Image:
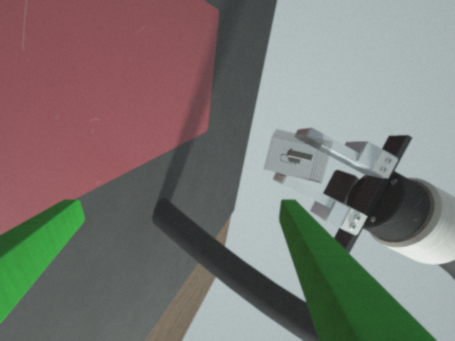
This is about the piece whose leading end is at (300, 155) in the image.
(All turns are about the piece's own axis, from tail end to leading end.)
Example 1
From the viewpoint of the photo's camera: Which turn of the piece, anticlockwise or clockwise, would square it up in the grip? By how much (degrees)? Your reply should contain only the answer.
clockwise, 12°
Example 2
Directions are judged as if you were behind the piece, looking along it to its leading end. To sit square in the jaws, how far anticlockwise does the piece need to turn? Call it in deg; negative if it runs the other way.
12
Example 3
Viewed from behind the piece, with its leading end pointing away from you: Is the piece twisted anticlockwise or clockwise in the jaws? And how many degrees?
clockwise, 12°
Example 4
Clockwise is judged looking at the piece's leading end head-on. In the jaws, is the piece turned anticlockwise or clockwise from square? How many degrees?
anticlockwise, 12°
